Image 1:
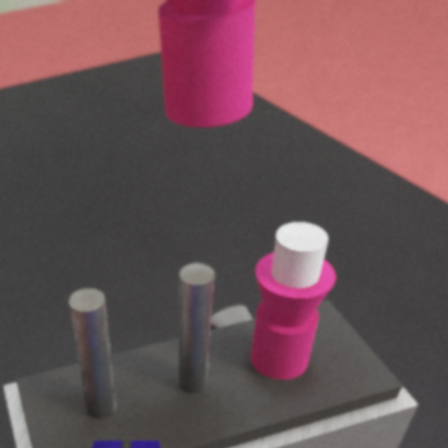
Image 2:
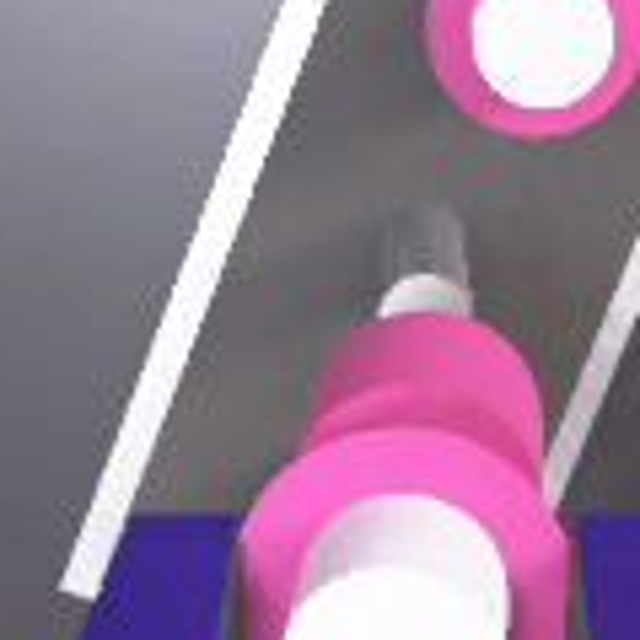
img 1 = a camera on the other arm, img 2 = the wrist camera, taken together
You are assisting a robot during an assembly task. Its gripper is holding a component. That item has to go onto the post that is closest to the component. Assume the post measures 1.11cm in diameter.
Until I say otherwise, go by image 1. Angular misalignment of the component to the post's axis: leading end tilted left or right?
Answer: right
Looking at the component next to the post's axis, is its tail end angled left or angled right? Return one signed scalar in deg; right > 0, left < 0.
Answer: -4
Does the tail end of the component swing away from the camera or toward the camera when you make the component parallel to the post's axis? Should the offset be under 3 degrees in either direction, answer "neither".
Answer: neither
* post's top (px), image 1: (197, 273)
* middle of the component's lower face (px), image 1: (208, 108)
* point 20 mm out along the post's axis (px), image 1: (199, 220)
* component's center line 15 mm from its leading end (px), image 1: (207, 46)
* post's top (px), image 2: (425, 320)
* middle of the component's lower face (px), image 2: (426, 420)
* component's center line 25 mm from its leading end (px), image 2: (413, 512)
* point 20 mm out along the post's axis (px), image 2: (425, 359)
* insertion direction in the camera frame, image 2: [-0.01, -0.16, 0.99]
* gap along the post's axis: 52.6 mm
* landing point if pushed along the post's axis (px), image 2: (425, 306)
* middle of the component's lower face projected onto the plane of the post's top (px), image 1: (200, 271)
